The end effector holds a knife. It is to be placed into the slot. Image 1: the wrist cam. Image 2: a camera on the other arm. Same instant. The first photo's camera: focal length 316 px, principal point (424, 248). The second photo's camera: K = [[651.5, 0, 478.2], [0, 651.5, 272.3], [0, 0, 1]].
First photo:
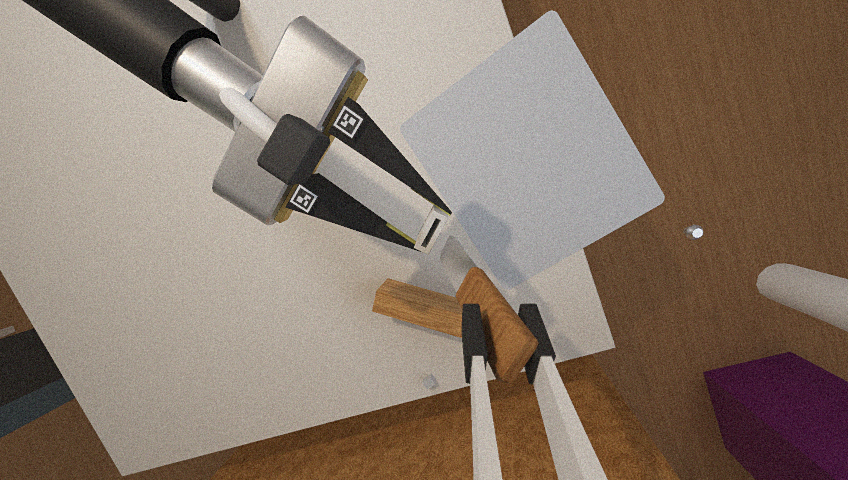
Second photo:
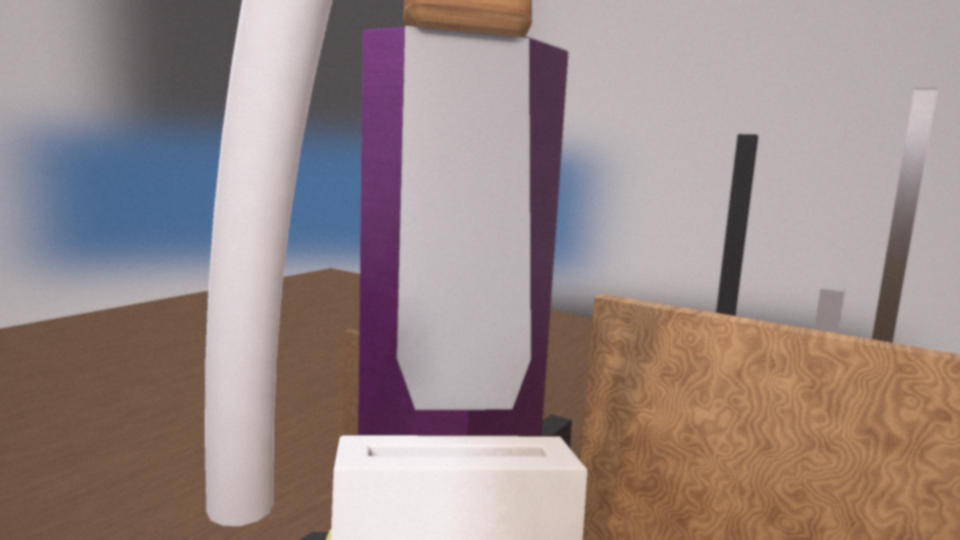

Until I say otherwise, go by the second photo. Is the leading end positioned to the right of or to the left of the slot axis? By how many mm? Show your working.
Leading end at (464, 409), slot at (458, 450)
Gap along the axis ≈ 1.9 mm
Pushed straight in, it lands at (463, 420)
Its miss has a component of 3.1 px to the right
Scale that way ≈ 6.66 px/mm
Offset = 3.1 / 6.66 = 0.5 mm
Answer: 0.5 mm right
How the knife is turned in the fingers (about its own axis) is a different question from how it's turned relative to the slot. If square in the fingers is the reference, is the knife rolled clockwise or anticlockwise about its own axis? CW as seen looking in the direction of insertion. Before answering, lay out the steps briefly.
Across its leading end, its midline runs from (415, 409) to (511, 409)
Square in the fingers, that would run from (423, 410) to (501, 407)
So it's rolled about 27° clockwise
Answer: clockwise
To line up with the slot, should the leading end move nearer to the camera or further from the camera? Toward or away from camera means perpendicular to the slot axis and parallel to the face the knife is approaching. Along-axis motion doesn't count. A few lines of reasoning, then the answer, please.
The second photo: leading end at (464, 409), slot at (458, 450)
The first photo: leading end at (445, 244), slot at (430, 233)
Let g be the gap along the axis, d the offset away from the second photo's camera, and s the offset to the right in the second photo
s ≈ 0.5 mm
In the second photo it looks 6.4 mm out along the axis: 0.94 g + 0.33 d = 6.4
In the first photo it looks 12.1 mm across the axis (right is positive): 0.89 d - 0.46 s = 12.1
Solving: g = 1.9 mm, d = 13.9 mm
Answer: nearer
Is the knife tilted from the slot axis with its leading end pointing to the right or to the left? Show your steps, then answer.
Leading end at (464, 409)
50 mm back along its center line: (466, 112)
If it were straight, that would be at (481, 92)
The difference has a component of 13.7 px to the left
At about 6.12 px/mm, that's 13.7 / 6.12 = 2.2 mm
Its tail end leans asin(2.2 / 50) = 3° that way, so its leading end points to the right
Answer: right
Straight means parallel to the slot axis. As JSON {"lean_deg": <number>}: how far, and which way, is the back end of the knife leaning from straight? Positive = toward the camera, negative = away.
{"lean_deg": -13}
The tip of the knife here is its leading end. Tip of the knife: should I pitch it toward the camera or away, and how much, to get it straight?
Away, 13°
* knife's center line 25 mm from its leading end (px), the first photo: (452, 257)
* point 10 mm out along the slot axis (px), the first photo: (430, 236)
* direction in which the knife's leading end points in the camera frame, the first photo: [-0.15, -0.35, 0.92]
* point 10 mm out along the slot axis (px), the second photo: (462, 379)
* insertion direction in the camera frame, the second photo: [-0.05, 1.00, 0.07]
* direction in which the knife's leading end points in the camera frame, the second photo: [-0.01, 0.99, -0.15]
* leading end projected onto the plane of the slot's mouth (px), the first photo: (445, 244)
